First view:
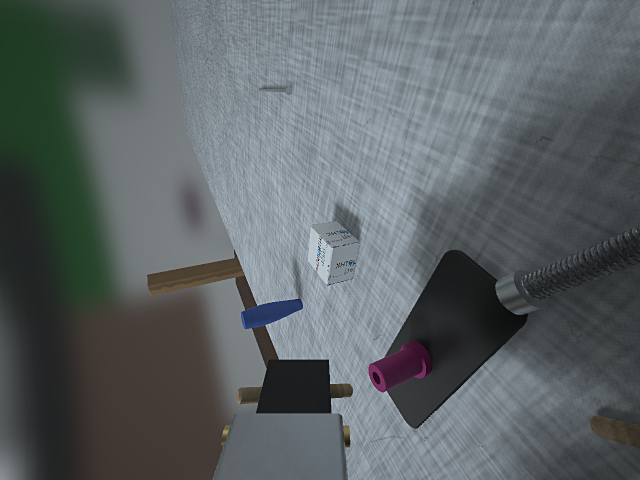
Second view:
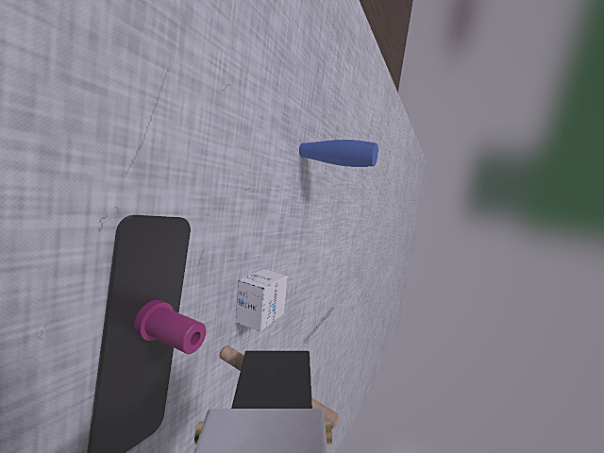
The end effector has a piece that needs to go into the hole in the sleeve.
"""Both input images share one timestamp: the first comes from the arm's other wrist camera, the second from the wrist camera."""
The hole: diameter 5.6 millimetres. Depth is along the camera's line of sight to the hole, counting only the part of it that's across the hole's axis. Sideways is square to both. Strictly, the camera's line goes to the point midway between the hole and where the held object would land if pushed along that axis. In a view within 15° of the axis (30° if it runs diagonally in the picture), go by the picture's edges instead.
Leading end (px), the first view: (350, 390)
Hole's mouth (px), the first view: (376, 378)
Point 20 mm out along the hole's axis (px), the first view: (339, 395)
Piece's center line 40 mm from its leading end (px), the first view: (261, 394)
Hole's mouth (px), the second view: (195, 338)
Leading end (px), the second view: (222, 350)
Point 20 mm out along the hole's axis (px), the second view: (234, 356)
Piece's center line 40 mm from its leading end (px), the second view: (313, 408)
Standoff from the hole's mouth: 1.4 cm
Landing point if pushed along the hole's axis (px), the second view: (195, 338)
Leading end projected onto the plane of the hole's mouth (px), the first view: (376, 377)
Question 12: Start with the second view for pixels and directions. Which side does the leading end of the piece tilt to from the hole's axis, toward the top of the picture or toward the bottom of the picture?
Up
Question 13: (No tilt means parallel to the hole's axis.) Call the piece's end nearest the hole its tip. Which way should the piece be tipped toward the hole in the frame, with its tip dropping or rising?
dropping
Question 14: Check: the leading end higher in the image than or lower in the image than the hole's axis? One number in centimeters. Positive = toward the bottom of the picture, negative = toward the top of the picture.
0.0
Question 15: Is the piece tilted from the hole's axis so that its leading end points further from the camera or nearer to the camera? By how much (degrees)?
Nearer, 20°
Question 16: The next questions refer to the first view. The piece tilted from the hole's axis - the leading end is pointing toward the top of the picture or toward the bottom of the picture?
Down
